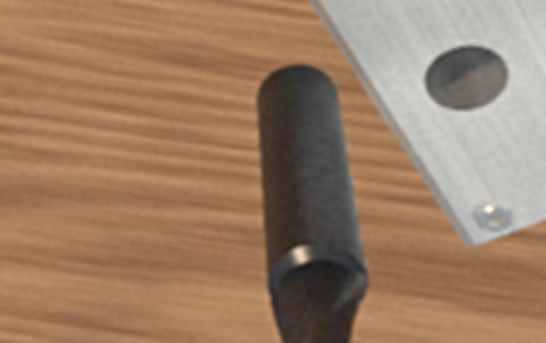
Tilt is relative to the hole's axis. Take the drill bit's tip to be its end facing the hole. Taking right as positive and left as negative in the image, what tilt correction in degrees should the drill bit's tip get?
2°

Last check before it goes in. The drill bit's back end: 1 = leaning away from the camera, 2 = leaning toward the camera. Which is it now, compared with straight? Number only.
2

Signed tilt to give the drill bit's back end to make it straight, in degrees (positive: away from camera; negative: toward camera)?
+6°

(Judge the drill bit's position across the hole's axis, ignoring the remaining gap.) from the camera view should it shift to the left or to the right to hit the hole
to the right
